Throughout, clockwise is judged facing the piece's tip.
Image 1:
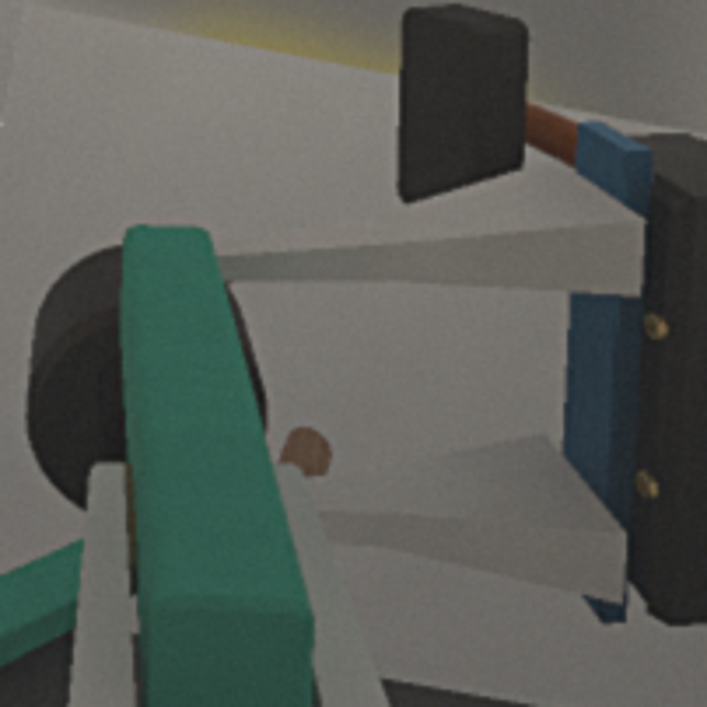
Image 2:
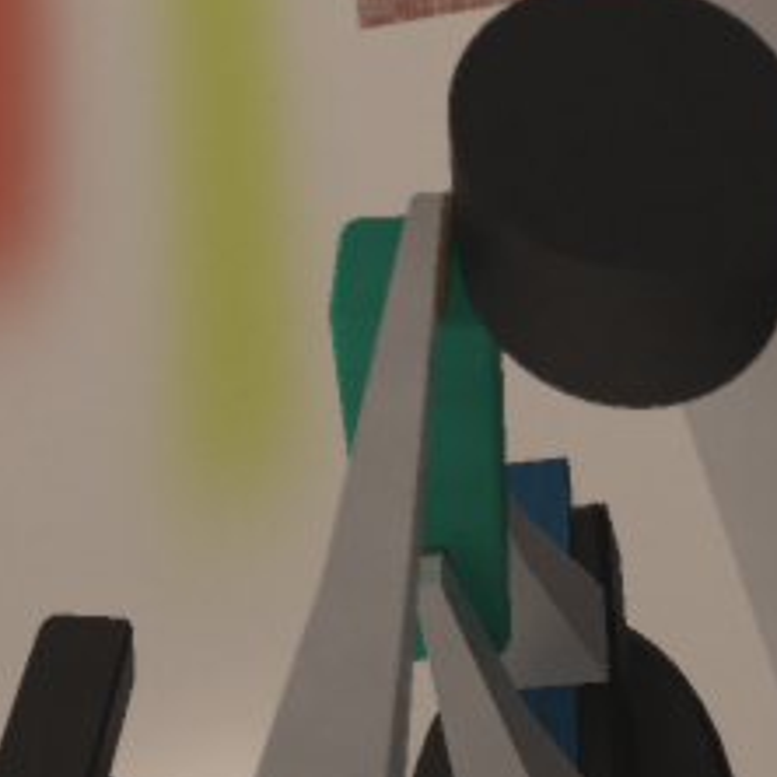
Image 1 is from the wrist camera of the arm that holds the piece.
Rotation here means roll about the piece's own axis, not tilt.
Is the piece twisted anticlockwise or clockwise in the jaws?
anticlockwise
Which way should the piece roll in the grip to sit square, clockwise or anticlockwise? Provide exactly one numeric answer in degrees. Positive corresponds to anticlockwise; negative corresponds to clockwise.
-2
